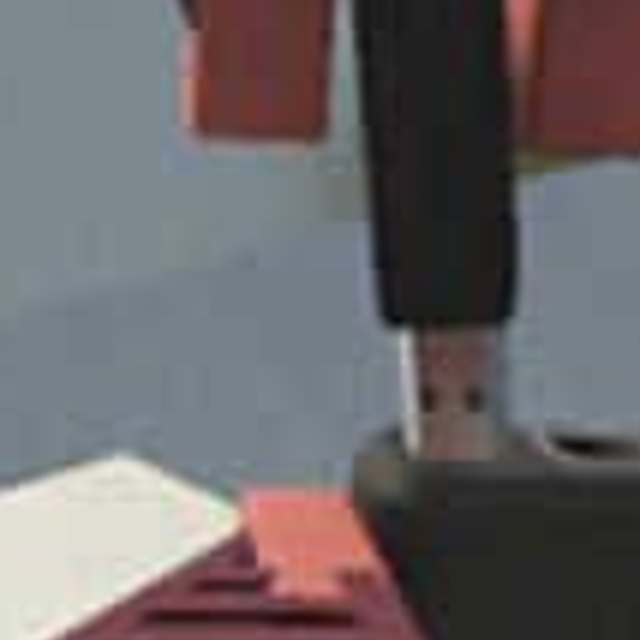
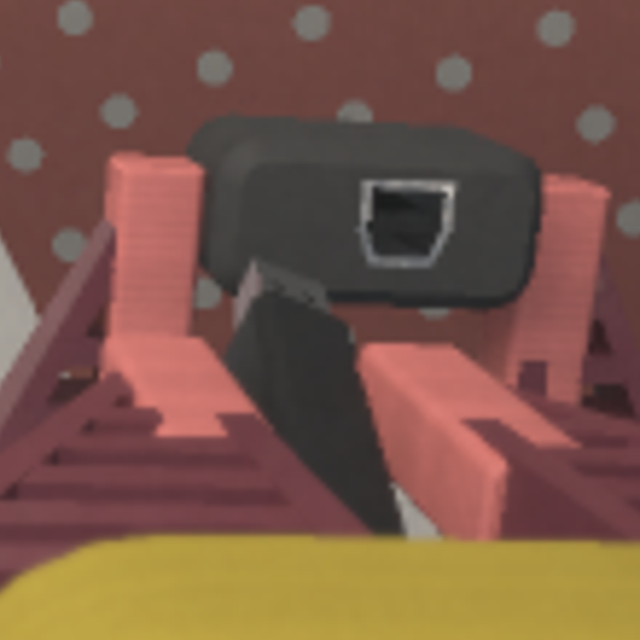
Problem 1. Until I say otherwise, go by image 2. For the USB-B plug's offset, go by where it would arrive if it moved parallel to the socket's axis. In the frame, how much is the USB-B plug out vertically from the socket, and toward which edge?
7 mm, toward the bottom edge
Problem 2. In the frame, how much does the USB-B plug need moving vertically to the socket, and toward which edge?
7 mm, toward the top edge
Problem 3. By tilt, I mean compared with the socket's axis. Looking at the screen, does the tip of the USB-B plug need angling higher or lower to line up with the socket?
Lower
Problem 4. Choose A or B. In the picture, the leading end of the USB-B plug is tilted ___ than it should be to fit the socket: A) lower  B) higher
B
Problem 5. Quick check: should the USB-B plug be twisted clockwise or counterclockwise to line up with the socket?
counterclockwise
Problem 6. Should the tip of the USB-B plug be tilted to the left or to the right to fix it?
The tip should be tilted to the left.
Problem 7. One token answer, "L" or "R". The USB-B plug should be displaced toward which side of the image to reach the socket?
R
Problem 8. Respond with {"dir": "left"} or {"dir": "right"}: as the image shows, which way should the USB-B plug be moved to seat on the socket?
{"dir": "right"}
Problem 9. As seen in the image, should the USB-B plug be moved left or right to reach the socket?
Right
